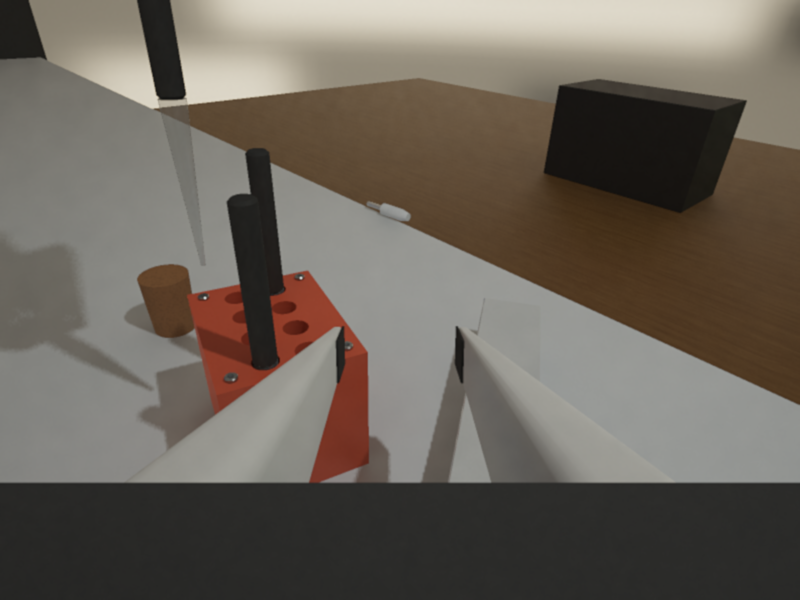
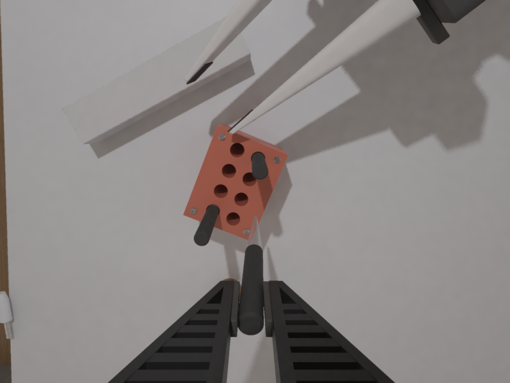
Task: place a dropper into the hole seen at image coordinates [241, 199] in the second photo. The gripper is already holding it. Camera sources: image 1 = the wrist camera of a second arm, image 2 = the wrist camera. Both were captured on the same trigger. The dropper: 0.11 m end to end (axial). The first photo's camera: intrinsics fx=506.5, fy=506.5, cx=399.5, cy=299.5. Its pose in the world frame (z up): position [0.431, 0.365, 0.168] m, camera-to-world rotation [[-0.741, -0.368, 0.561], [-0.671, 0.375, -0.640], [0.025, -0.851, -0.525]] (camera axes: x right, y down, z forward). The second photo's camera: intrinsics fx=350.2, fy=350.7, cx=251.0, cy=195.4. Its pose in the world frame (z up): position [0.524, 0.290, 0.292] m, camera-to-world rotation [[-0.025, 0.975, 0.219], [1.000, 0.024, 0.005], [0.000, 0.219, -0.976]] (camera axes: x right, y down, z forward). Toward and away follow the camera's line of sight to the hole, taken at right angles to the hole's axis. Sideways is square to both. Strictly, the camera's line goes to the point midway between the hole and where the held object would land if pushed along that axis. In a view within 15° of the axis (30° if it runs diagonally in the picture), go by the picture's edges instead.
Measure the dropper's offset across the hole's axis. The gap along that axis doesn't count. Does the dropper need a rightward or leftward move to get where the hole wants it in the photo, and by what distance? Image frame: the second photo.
Leftward, 9.5 mm
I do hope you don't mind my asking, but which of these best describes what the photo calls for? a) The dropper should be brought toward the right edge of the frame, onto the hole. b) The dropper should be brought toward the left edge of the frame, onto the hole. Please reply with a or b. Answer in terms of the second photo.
b
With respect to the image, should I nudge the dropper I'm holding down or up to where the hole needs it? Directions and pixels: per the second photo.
up
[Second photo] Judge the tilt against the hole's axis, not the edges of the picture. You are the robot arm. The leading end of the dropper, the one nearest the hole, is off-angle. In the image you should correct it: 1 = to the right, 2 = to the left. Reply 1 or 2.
2
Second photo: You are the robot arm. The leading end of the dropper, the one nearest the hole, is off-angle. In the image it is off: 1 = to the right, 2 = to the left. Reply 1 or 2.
1
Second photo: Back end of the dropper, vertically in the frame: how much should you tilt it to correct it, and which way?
2°, up
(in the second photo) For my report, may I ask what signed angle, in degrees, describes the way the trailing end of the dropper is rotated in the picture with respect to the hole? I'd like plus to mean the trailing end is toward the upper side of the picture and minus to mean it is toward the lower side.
-2°
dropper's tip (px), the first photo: [203, 265]
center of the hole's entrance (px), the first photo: [245, 316]
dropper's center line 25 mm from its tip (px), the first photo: [190, 194]
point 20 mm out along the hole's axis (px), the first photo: [237, 269]
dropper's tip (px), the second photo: [255, 216]
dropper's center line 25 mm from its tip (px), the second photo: [255, 230]
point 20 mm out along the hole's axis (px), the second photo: [240, 206]
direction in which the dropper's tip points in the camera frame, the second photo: [0.03, -0.25, 0.97]
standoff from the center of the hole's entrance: 2.34 cm
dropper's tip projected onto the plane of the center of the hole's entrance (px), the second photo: [255, 207]
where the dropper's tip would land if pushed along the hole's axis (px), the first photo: [214, 321]
